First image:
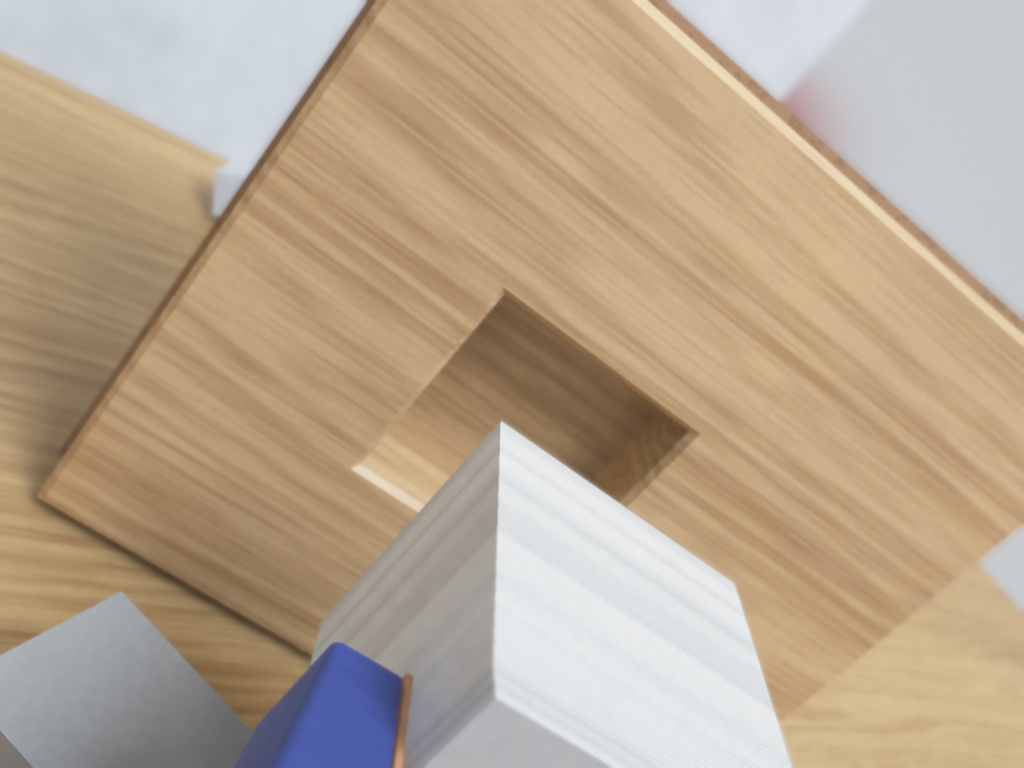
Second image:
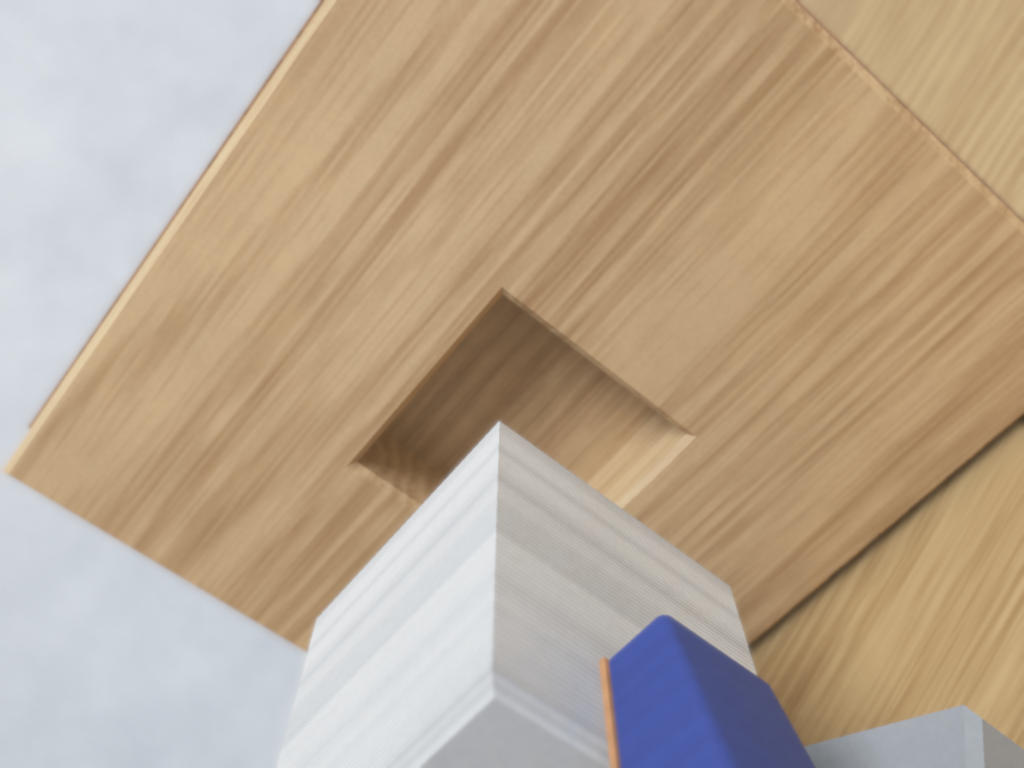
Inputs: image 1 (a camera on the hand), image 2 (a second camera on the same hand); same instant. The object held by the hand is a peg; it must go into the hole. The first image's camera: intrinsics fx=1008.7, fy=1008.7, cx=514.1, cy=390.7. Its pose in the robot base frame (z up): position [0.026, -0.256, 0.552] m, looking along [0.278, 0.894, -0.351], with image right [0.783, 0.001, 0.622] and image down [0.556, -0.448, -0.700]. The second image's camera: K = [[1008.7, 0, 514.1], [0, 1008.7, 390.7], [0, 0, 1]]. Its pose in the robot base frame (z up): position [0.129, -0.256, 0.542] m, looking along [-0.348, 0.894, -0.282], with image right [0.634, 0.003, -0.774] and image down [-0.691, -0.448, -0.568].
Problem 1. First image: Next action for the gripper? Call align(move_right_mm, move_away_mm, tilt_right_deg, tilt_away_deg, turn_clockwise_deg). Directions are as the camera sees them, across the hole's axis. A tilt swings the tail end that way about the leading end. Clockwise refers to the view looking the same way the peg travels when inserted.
align(0.0, -0.1, 0, 0, 0)

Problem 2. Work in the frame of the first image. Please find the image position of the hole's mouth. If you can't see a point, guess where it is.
[523, 451]

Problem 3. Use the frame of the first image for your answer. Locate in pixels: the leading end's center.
[525, 595]

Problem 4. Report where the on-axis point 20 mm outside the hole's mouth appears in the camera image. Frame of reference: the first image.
[525, 529]

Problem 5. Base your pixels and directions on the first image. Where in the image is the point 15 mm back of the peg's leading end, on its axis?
[526, 687]

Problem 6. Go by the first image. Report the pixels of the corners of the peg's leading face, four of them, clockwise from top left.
[502, 429], [717, 578], [544, 736], [337, 612]

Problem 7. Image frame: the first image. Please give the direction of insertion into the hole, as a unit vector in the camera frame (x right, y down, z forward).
[0.00, -0.45, 0.89]

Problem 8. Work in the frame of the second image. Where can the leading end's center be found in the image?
[521, 596]

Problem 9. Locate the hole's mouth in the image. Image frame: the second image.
[520, 451]

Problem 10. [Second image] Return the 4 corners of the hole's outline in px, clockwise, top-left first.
[502, 296], [686, 437], [535, 585], [356, 465]

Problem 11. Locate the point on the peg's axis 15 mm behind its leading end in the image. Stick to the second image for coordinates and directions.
[521, 688]

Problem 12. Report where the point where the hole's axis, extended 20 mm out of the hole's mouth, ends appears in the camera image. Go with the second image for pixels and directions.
[520, 530]

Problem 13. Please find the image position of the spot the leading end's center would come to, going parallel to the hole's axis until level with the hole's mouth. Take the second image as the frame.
[520, 451]

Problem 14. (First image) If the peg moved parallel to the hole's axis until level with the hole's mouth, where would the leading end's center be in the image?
[523, 451]
